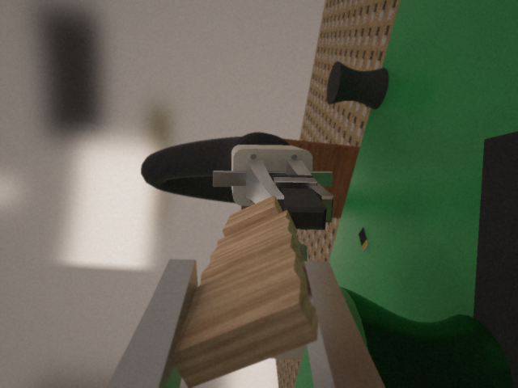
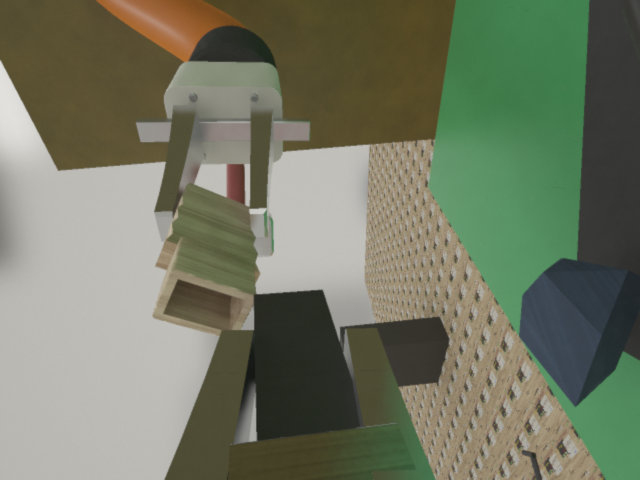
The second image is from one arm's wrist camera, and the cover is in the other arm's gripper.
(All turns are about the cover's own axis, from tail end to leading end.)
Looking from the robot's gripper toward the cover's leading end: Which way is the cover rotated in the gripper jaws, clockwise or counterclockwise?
Counterclockwise
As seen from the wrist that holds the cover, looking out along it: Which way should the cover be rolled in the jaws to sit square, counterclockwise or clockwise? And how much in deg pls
Clockwise, 26.7 degrees
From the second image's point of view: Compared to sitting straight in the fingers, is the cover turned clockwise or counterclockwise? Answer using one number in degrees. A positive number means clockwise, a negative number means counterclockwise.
26.7
